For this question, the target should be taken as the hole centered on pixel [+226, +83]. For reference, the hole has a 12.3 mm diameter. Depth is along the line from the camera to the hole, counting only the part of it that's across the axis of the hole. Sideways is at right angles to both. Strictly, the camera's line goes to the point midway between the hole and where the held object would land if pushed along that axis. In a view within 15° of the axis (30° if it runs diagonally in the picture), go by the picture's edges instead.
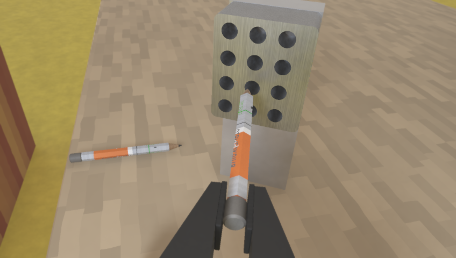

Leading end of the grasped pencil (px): (247, 88)
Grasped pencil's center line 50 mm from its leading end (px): (243, 125)
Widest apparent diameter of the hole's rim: 15 px
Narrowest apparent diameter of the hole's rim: 13 px
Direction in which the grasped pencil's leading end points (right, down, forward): [0.10, -0.57, 0.82]
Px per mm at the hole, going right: 1.3
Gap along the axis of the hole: 9.3 mm
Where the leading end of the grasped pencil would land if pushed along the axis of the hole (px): (250, 83)
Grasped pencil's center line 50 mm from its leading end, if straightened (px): (229, 123)
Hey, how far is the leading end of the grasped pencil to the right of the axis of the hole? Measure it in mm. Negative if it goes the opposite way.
16.1
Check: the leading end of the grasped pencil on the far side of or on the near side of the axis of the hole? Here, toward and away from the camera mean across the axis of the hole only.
Near side
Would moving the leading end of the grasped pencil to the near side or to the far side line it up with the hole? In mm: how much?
Far side, 11.0 mm
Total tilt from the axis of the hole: 11°
